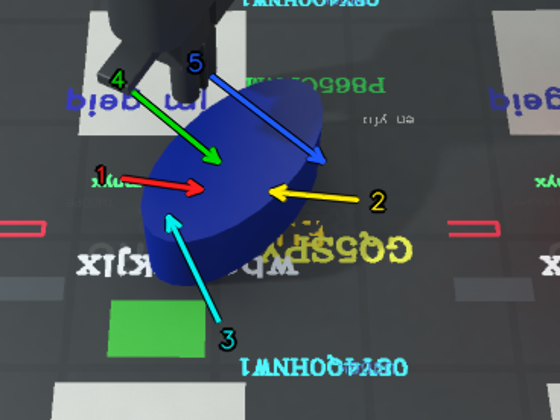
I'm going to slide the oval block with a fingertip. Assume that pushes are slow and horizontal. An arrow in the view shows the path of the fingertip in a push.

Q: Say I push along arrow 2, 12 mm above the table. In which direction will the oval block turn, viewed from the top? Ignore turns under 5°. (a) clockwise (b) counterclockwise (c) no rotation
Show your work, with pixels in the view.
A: The push goes from (356, 199) to (272, 191).
In the view, it goes mostly left.
The center of mass is at (234, 181). Projected to the push's height, it's at (234, 188).
The push's line passes through the center of mass.
Pushing left, through the center of mass, slides it with almost no turn.
Answer: c
